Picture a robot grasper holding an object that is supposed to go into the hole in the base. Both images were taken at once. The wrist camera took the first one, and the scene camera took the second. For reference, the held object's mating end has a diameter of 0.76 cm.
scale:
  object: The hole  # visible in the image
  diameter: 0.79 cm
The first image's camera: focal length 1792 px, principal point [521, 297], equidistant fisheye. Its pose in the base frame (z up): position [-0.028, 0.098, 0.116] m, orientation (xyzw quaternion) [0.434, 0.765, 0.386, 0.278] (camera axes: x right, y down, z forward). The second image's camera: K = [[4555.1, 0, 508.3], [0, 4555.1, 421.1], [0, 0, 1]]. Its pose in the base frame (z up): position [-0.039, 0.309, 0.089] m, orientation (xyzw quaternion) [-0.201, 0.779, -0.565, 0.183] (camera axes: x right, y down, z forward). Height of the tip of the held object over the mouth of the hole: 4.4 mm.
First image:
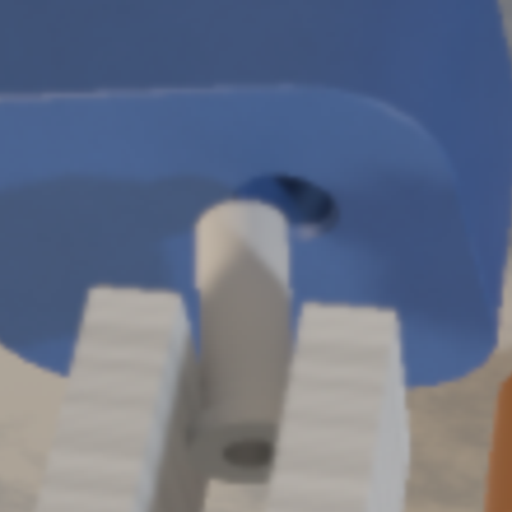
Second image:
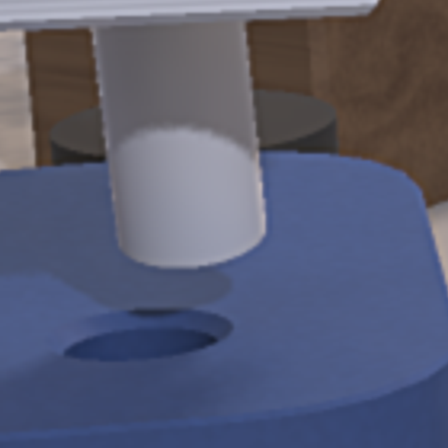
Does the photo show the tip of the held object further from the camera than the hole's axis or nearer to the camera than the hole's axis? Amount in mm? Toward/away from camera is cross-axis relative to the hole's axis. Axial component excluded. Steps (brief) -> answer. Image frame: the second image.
The second image: tip at [192, 233], hole at [139, 334]
The first image: tip at [242, 228], hole at [286, 207]
Let g be the gap along the axis, d the offset away from the second image's camera, and s the offset to the right in the second image
s ≈ 3.1 mm
In the second image it looks 4.9 mm out along the axis: 0.96 g + 0.27 d = 4.9
In the first image it looks -3.3 mm across the axis (right is positive): -0.93 d - 0.37 s = -3.3
Solving: g = 4.5 mm, d = 2.3 mm
Final answer: Further, 2.3 mm
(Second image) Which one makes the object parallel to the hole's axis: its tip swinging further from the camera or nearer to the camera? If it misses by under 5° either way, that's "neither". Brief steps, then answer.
If it were straight, the object would be seen about 76° from end-on
It's seen about 64° from end-on
Its tail end leans 76 - 64 = 12° nearer to the camera, so its tip points further from the camera
Final answer: Nearer
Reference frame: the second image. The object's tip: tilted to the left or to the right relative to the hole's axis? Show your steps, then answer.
Tip at [192, 233]
10 mm back along its center line: [171, 54]
If it were straight, that would be at [176, 40]
The difference has a component of 6.1 px to the left
At about 20.06 px/mm, that's 6.1 / 20.06 = 0.3 mm
Its tail end leans asin(0.3 / 10) = 2° that way, so its tip points to the right
Final answer: Right
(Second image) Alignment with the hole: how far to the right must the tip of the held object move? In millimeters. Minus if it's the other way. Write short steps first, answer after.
Tip at [192, 233], hole at [139, 334]
Gap along the axis ≈ 4.4 mm
Pushed straight in, it lands at [198, 316]
Its miss has a component of 61.0 px to the right
Scale that way ≈ 19.73 px/mm
Offset = 61.0 / 19.73 = 3.1 mm
Final answer: -3.1
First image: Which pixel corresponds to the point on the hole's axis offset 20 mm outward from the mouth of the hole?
[246, 405]
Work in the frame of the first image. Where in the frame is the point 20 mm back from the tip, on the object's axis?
[250, 433]
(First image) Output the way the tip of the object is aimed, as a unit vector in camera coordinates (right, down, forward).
[-0.12, -0.83, 0.55]
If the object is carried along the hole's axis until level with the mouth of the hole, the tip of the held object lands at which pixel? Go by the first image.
[251, 186]
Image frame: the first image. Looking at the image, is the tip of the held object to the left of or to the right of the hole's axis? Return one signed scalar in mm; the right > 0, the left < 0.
-3.4
